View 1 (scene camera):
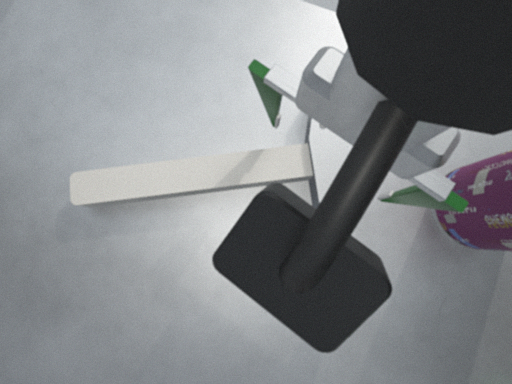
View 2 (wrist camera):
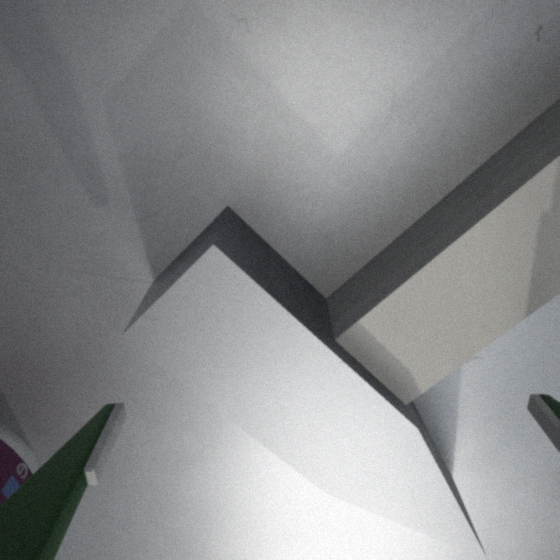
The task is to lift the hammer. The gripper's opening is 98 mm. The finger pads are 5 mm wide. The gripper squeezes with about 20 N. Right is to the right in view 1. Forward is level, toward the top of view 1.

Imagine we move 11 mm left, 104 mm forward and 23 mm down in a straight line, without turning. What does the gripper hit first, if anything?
Nothing
